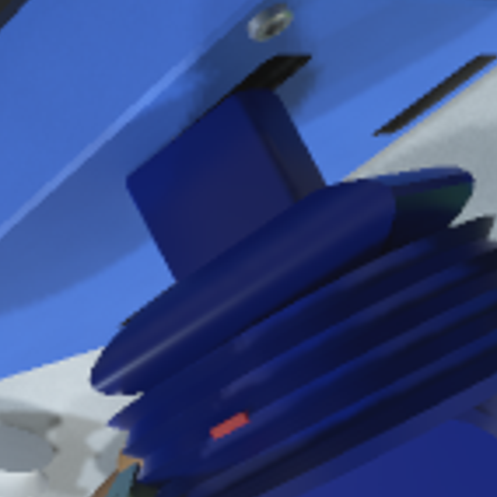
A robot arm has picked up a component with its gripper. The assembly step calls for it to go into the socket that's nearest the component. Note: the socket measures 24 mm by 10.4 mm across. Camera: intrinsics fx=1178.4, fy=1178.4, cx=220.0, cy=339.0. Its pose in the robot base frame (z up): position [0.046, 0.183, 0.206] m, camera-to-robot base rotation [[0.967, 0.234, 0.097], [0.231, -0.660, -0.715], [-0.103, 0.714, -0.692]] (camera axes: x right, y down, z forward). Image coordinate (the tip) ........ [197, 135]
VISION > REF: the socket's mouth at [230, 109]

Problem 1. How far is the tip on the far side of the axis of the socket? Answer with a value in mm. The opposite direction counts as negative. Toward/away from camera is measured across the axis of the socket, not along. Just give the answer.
1
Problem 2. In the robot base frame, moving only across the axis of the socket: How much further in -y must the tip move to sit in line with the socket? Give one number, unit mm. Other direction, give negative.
-4
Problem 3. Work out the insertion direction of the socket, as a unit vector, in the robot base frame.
[-0.66, 0.37, -0.66]
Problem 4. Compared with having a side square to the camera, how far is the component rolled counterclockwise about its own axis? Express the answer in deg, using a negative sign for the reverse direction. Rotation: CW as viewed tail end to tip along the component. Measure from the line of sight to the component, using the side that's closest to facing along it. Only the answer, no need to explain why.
30.9
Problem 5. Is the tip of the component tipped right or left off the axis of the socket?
Right
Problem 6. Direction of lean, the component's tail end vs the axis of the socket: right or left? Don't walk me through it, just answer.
Left
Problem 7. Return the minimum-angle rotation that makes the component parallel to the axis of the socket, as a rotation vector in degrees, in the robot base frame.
[-1, 1, 2]
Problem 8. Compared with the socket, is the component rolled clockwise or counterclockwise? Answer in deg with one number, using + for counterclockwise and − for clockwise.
-1.2
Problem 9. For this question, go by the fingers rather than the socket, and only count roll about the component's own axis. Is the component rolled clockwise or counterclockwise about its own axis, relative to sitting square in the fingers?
Counterclockwise
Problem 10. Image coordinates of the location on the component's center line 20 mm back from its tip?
[266, 264]
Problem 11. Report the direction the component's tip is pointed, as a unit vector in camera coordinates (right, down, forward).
[-0.46, -0.88, 0.11]
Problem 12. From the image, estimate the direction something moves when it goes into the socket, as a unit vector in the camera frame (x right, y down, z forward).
[-0.49, -0.87, 0.13]
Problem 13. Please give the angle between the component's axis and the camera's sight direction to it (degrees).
74.6
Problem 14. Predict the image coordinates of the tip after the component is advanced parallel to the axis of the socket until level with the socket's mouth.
[195, 132]
